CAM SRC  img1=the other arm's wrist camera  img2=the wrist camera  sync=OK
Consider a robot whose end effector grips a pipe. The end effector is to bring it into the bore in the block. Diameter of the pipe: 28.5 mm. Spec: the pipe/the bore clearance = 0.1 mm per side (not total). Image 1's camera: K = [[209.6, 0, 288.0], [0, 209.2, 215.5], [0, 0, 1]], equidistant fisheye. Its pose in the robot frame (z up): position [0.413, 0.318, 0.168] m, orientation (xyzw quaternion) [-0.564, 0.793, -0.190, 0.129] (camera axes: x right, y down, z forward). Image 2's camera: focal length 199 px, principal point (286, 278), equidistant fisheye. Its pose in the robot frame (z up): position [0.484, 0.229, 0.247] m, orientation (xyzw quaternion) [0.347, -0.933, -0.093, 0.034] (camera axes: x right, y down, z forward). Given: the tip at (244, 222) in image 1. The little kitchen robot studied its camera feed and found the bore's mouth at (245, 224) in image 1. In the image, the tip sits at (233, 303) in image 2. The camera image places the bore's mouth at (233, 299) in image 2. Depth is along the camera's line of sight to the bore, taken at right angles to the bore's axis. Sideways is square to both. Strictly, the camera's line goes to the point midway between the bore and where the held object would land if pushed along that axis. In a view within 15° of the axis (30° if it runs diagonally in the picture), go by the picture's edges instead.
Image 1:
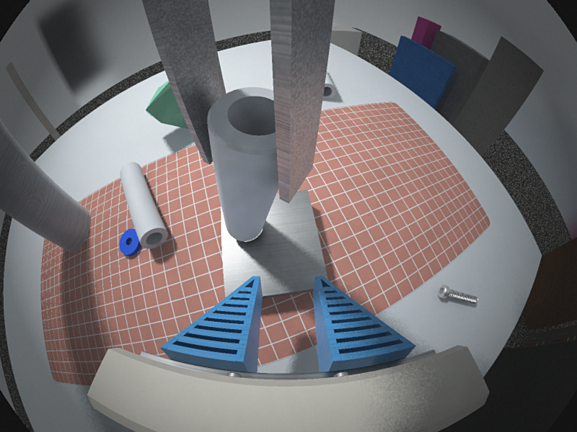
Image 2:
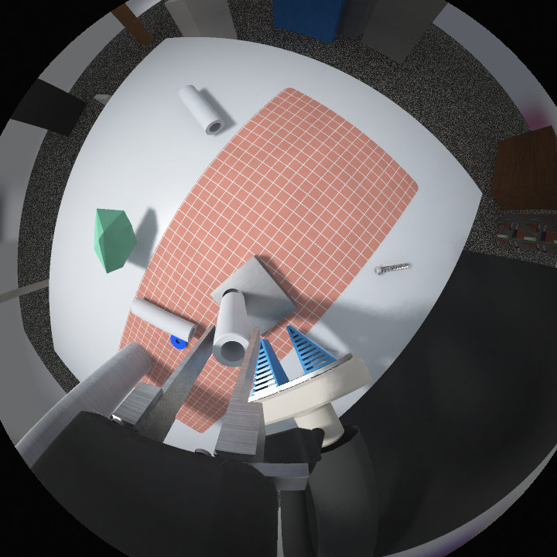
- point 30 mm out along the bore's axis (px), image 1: (237, 205)
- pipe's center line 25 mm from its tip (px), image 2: (232, 311)
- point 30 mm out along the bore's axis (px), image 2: (226, 308)
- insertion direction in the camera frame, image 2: [0.00, -0.20, 0.98]
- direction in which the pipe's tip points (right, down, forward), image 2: [-0.25, -0.19, 0.95]
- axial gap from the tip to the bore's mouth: 8.9 mm
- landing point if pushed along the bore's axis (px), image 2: (234, 301)
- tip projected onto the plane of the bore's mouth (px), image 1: (246, 227)
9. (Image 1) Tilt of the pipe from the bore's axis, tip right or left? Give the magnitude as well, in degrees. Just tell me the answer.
8° left
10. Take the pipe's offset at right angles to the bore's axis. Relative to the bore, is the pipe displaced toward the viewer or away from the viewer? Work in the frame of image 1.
Toward the viewer
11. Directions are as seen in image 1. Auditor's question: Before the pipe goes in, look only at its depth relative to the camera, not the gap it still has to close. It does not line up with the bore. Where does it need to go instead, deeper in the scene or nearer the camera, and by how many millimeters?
Deeper in the scene, 2.6 mm
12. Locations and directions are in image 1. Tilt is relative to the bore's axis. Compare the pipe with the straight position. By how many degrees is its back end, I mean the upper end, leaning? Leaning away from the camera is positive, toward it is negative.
-12°
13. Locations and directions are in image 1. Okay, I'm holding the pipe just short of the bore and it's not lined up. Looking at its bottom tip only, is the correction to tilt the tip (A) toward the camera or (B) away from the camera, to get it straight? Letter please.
A
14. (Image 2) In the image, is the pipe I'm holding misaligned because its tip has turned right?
No
